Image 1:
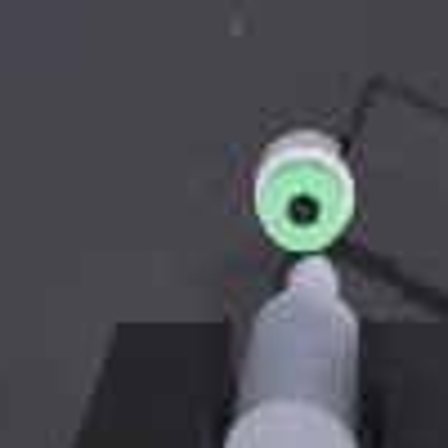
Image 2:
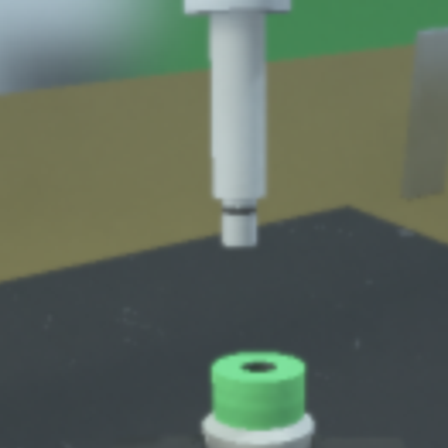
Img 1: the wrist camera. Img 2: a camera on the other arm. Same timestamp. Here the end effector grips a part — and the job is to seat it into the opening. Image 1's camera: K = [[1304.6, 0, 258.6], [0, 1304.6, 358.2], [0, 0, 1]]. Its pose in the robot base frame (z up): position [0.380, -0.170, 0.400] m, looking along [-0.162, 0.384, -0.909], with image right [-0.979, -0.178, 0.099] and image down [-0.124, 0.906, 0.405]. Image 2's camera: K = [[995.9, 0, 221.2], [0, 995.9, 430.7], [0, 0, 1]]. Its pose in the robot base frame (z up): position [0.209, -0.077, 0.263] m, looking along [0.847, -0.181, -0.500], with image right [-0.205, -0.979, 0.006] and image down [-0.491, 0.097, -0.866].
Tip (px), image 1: (314, 269)
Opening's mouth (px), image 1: (303, 210)
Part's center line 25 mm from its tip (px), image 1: (307, 324)
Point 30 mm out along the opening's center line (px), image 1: (301, 265)
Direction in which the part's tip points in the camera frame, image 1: [0.08, -0.36, 0.93]
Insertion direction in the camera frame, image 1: [0.04, -0.37, 0.93]
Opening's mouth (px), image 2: (258, 366)
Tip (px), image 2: (239, 243)
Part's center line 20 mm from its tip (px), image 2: (238, 95)
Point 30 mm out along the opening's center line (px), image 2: (259, 164)
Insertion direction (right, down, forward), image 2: [0.01, 0.93, 0.37]
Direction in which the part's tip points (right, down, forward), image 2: [0.02, 0.94, 0.33]
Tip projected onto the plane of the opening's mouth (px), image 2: (240, 373)
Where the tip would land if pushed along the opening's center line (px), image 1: (315, 233)
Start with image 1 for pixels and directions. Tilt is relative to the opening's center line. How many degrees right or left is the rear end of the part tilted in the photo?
2° left.
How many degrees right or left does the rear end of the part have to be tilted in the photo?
2° right.
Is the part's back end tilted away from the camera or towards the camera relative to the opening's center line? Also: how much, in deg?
0°
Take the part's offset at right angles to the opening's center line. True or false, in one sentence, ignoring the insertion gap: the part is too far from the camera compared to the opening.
True, it is too far from the camera.
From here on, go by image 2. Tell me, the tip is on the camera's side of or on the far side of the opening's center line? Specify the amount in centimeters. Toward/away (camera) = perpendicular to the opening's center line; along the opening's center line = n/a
0.3 cm to the camera's side
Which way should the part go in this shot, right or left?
It should go right.
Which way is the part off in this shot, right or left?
It's off to the left.
